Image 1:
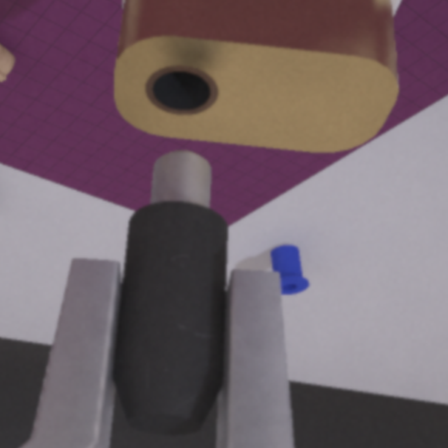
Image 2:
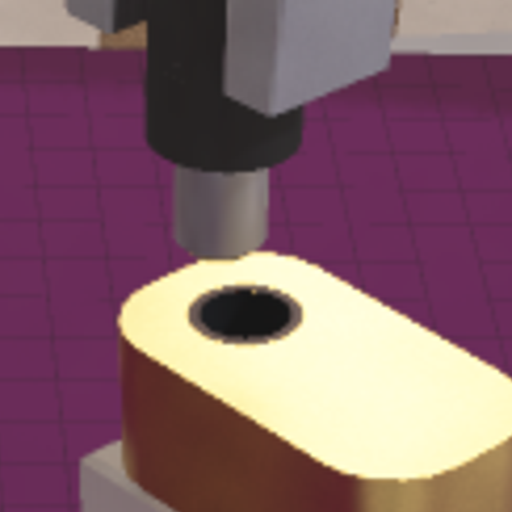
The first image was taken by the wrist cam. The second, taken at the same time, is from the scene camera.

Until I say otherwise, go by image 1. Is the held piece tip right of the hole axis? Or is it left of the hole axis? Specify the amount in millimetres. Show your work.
Tip at (182, 162), hole at (181, 91)
Gap along the axis ≈ 11.7 mm
Pushed straight in, it lands at (187, 110)
Its miss has a component of 7.2 px right
Scale that way ≈ 5.44 px/mm
Offset = 7.2 / 5.44 = 1.3 mm
=> 1.3 mm right
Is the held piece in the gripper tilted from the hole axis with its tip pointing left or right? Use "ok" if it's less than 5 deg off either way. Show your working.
Tip at (182, 162)
30 mm back along its center line: (172, 313)
If it were straight, that would be at (170, 315)
The difference has a component of 1.9 px right
At about 6.16 px/mm, that's 1.9 / 6.16 = 0.3 mm
Its rear end leans asin(0.3 / 30) = 1° that way, so its tip points left
=> ok
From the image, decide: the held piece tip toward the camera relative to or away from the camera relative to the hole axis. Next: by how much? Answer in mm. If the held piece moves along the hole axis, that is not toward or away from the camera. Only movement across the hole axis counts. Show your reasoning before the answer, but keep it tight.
Image 1: tip at (182, 162), hole at (181, 91)
Image 2: tip at (219, 246), hole at (245, 314)
Let g be the gap along the axis, d the offset away from image 1's camera, and s the offset to the right in image 1
s ≈ 1.3 mm
In image 1 it looks 12.3 mm out along the axis: 0.76 g + 0.65 d = 12.3
In image 2 it looks 7.5 mm out along the axis: 0.85 g - 0.36 d - 0.38 s = 7.5
Solving: g = 11.7 mm, d = 5.3 mm
=> 5.3 mm away
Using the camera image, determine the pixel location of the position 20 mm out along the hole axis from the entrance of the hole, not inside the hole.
(173, 184)
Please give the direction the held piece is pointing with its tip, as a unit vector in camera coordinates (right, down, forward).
[0.07, -0.89, 0.44]
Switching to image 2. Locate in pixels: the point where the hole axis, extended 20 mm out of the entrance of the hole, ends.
(246, 161)
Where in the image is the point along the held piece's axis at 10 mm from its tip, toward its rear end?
(222, 167)
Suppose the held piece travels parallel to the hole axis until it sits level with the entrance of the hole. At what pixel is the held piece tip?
(219, 336)
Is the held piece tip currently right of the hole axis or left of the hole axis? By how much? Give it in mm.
3.0 mm left
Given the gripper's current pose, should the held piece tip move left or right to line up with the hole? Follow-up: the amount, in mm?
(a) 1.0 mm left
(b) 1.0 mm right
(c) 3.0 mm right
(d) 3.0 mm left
c
